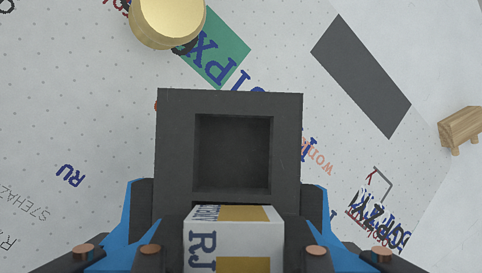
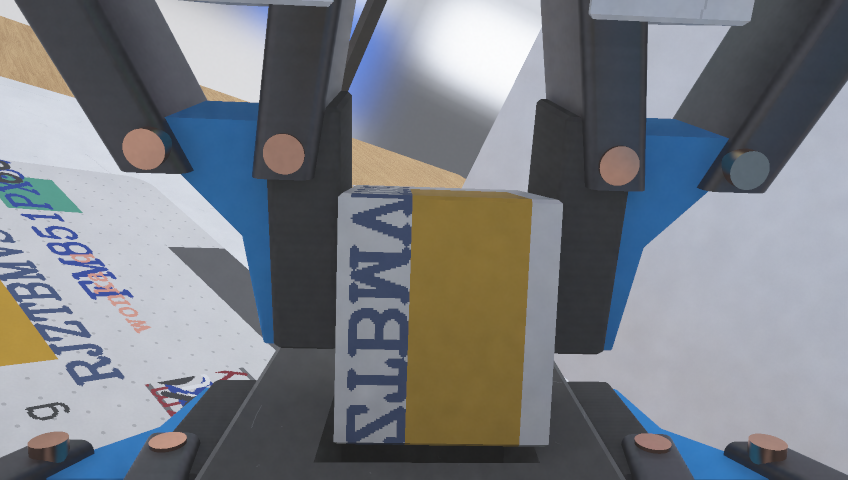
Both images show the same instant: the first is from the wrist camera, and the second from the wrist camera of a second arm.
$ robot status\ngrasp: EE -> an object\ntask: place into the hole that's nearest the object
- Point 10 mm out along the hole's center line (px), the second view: [426, 342]
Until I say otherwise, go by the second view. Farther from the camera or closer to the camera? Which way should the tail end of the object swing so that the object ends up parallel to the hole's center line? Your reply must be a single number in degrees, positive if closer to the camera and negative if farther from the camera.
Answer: 3
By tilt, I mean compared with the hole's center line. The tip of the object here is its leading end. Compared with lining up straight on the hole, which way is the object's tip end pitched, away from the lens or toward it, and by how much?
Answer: Toward the lens, 3°
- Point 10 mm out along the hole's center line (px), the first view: [228, 251]
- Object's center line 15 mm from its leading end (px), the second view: [439, 298]
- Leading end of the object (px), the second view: [435, 404]
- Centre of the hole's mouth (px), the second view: [425, 411]
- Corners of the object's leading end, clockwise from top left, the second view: [353, 372], [508, 375], [544, 446], [337, 444]
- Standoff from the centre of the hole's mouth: 1.1 mm
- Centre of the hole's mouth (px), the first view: [229, 241]
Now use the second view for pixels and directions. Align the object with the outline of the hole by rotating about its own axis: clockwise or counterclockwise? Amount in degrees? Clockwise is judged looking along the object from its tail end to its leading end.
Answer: 1° clockwise
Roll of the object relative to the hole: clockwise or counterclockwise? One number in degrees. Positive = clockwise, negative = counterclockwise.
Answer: -1
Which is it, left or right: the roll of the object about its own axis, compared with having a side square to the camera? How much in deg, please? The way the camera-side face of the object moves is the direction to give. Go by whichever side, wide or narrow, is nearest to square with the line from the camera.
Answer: 4° right
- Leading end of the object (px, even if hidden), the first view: [233, 243]
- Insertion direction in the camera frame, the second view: [-0.01, 0.99, 0.17]
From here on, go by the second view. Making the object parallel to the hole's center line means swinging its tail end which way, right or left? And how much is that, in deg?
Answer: 1° left
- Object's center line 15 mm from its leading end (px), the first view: [233, 256]
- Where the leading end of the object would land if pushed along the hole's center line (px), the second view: [435, 412]
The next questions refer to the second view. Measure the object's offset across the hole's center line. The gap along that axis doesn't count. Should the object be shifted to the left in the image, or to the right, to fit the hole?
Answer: It should be shifted to the left.
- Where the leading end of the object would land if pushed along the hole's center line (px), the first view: [233, 242]
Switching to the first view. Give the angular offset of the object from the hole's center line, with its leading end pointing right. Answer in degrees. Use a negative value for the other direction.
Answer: -1
